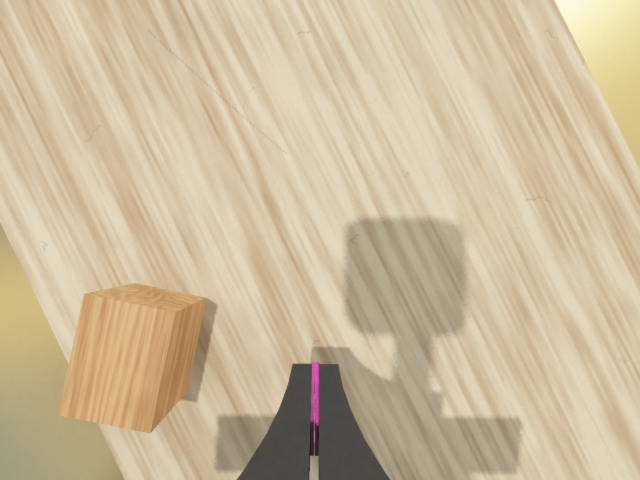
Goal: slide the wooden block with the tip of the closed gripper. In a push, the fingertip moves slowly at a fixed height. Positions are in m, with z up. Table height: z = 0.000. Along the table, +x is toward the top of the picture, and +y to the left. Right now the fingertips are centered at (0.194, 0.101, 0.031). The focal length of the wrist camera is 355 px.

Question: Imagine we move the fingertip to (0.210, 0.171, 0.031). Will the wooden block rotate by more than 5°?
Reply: Yes

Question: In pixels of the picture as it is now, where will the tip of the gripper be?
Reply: (121, 333)

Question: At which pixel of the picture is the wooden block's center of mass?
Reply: (141, 348)

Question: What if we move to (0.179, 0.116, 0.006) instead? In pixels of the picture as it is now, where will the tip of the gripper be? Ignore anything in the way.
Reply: (280, 390)

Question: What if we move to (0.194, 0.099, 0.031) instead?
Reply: (322, 376)

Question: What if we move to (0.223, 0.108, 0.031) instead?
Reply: (297, 295)

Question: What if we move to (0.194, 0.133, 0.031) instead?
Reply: (227, 376)
